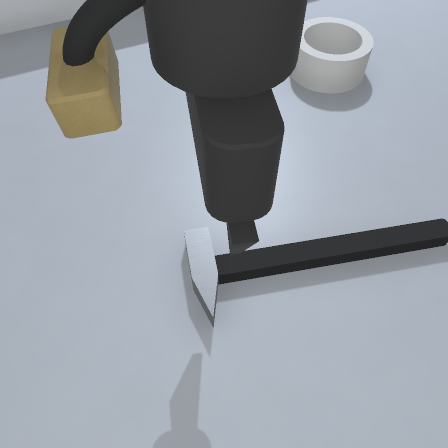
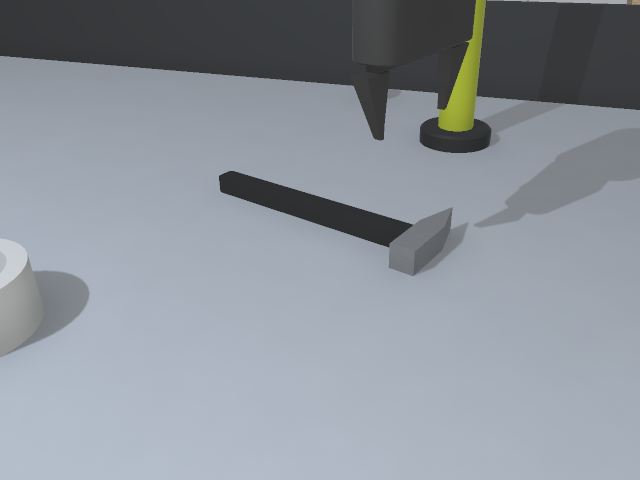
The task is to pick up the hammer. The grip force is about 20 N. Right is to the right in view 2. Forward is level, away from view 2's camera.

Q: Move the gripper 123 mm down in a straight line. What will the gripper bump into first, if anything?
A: The table
